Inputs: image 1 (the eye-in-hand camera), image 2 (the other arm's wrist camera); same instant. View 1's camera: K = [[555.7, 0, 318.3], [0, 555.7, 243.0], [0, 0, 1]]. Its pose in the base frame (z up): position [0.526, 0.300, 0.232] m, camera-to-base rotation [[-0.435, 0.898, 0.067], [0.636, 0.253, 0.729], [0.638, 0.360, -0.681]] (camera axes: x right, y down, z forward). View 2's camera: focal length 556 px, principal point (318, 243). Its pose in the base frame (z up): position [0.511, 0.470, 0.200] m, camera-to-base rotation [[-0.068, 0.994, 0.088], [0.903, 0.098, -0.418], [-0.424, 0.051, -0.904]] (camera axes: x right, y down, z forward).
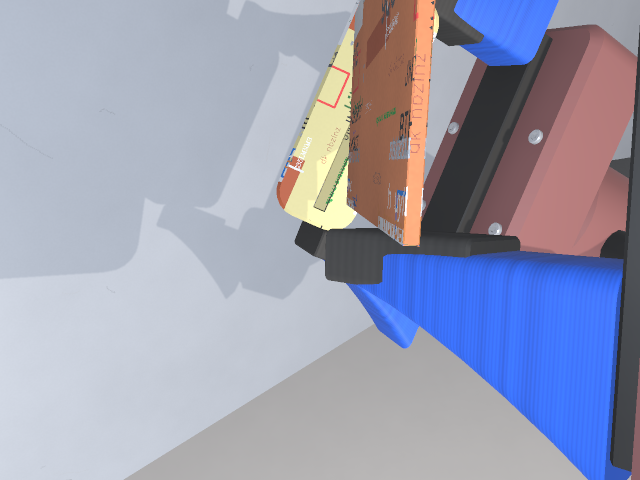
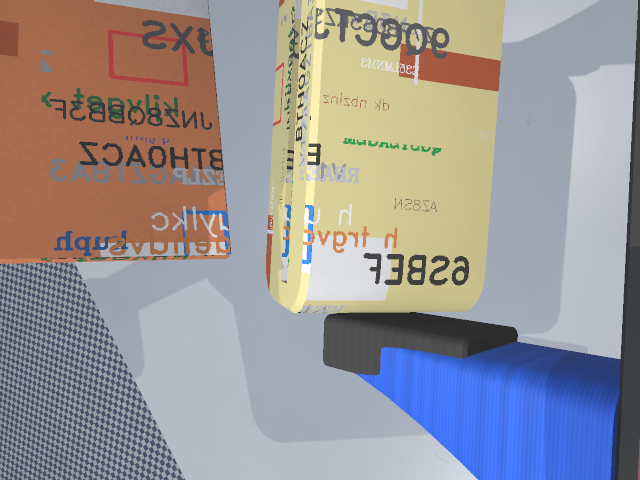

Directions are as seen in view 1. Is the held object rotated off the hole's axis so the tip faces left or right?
left
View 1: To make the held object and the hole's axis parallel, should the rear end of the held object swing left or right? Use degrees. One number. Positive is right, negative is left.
-3
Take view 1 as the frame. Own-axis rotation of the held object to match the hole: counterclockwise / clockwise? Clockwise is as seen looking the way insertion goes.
clockwise
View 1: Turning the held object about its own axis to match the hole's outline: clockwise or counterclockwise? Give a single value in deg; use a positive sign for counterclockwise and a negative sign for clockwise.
-22
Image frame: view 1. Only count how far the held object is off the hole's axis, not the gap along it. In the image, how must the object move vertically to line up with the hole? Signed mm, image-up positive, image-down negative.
-3.0 mm
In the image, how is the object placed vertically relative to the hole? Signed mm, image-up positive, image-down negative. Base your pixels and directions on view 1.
+3.0 mm
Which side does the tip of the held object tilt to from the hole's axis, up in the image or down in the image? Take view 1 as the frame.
up
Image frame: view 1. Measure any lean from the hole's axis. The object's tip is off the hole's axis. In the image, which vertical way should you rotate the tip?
Down
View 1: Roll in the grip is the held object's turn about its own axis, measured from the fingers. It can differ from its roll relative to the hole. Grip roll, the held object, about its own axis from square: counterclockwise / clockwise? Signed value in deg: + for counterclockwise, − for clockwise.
0
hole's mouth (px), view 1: (354, 128)
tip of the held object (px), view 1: (354, 111)
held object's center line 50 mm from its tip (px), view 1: (383, 86)
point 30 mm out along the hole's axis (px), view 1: (361, 112)
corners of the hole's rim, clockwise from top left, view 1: (385, 43), (397, 48), (324, 212), (312, 207)
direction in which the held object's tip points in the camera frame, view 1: [-0.05, -0.14, 0.99]
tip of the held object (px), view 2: (217, 113)
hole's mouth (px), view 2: (291, 133)
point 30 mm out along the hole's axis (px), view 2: (114, 114)
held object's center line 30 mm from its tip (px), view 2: (23, 97)
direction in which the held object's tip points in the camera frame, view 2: [0.92, -0.01, 0.40]
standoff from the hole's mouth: 13.2 mm
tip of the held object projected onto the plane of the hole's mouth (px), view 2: (289, 121)
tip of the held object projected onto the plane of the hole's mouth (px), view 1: (352, 118)
